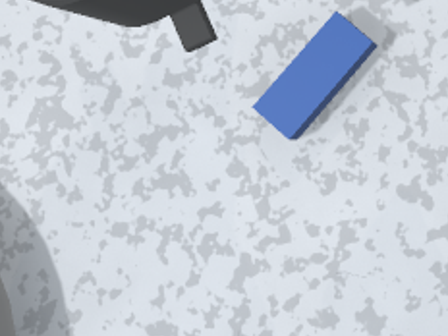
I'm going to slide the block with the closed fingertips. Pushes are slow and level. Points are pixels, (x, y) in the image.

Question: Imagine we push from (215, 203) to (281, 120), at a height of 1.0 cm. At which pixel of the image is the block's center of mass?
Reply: (316, 75)

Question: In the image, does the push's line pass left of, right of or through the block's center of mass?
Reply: Through it

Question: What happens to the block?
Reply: It slides along with almost no turn.
